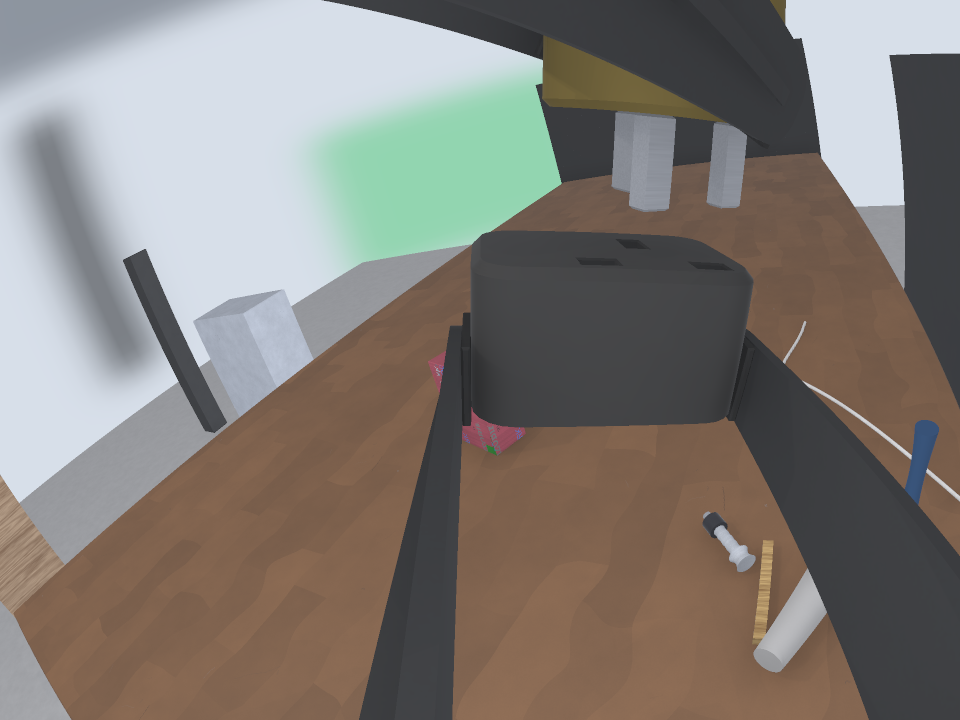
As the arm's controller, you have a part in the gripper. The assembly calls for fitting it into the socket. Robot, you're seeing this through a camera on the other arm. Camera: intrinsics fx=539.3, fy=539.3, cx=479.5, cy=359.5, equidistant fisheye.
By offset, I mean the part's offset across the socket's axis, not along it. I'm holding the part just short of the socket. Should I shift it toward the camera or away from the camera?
I should shift it toward the camera.

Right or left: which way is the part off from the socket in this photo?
It's off to the right.

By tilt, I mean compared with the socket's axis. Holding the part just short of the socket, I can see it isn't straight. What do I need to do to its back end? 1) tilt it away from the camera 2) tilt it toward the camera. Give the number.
1
